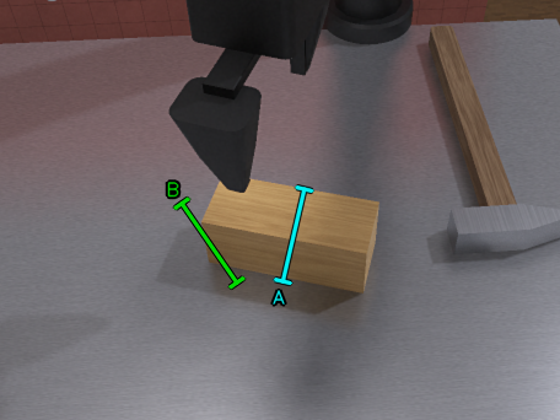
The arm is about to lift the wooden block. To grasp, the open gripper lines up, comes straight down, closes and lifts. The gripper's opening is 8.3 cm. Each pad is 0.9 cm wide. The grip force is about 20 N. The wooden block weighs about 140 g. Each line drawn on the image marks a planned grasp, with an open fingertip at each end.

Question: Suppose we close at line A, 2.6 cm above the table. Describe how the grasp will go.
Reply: It's held firmly, and lifts cleanly.
